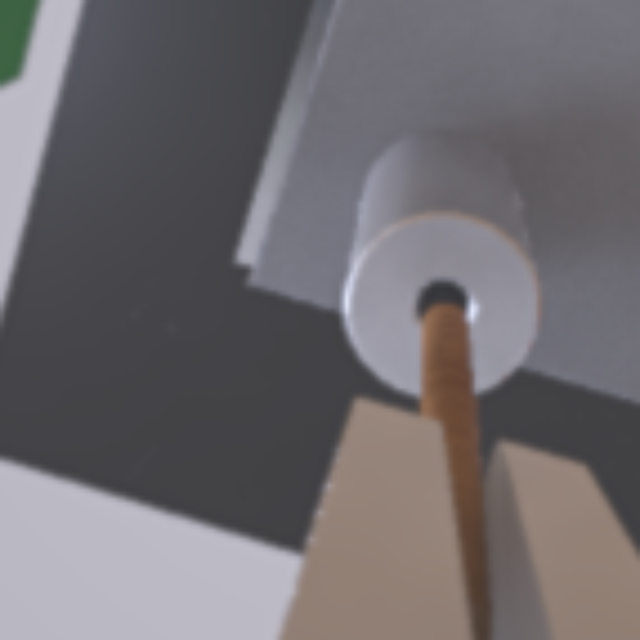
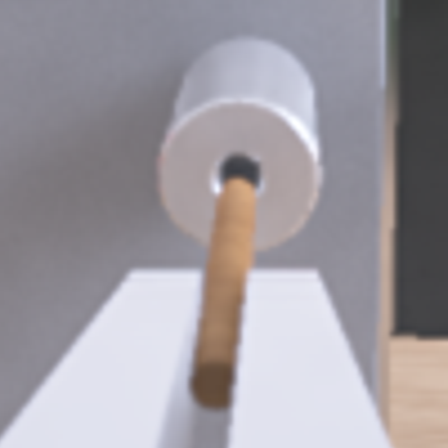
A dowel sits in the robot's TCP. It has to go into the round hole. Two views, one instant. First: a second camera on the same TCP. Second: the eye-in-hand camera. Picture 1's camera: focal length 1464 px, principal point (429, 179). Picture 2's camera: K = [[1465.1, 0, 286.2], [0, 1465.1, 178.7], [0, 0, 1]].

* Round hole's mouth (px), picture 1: (443, 308)
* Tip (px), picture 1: (445, 326)
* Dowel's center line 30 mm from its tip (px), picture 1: (450, 472)
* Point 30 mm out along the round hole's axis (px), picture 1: (446, 440)
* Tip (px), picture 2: (236, 198)
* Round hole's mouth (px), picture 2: (238, 177)
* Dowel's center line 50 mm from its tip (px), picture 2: (216, 384)
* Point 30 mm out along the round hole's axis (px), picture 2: (229, 264)
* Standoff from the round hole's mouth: 6.5 mm
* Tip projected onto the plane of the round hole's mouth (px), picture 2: (238, 181)
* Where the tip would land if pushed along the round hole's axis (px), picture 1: (445, 303)
